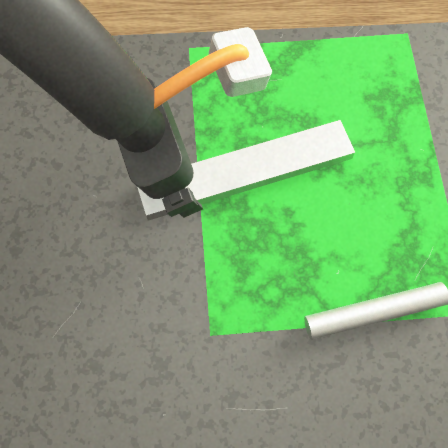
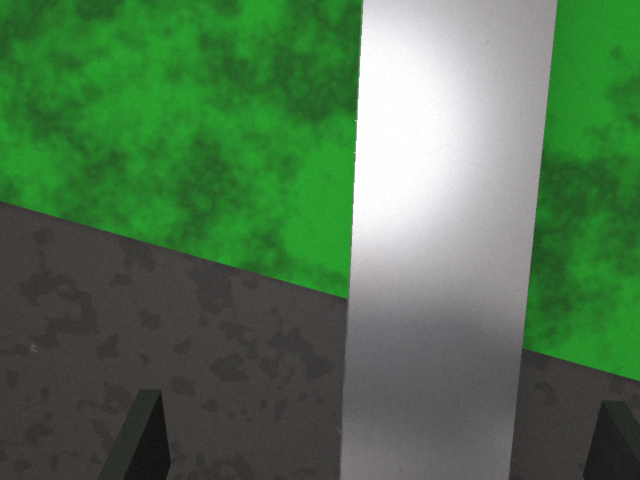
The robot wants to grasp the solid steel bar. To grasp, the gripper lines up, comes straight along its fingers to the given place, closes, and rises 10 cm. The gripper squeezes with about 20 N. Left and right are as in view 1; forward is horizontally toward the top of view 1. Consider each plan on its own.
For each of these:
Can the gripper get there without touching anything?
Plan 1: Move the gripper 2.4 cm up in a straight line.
Yes.
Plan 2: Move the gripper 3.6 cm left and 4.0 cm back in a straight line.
Yes.
